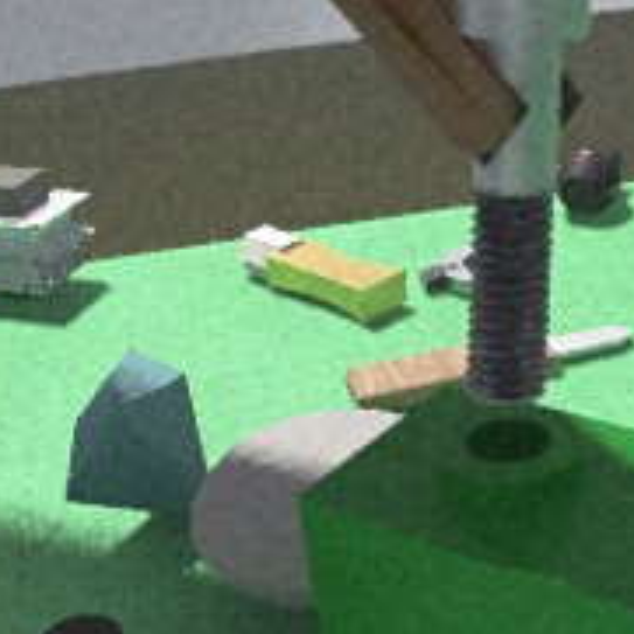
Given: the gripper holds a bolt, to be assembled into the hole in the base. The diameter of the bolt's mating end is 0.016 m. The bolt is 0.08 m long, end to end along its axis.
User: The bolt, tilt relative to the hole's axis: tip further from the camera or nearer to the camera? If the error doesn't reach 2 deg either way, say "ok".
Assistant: Nearer

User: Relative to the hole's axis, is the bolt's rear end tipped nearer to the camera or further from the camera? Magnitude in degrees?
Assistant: 7 deg further
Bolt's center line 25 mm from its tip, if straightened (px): (497, 274)
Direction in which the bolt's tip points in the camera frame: [-0.05, 0.97, 0.23]
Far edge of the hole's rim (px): (506, 418)

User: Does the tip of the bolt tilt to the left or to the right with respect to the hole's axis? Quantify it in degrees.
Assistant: 6 deg left
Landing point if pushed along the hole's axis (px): (509, 440)

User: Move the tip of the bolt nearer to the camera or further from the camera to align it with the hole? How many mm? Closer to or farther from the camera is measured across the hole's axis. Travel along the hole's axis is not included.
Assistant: 0.4 mm further

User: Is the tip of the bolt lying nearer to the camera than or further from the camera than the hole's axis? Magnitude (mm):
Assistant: 0.4 mm nearer
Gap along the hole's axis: 11.2 mm
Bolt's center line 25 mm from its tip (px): (510, 268)
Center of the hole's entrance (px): (508, 440)
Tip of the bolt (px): (505, 391)
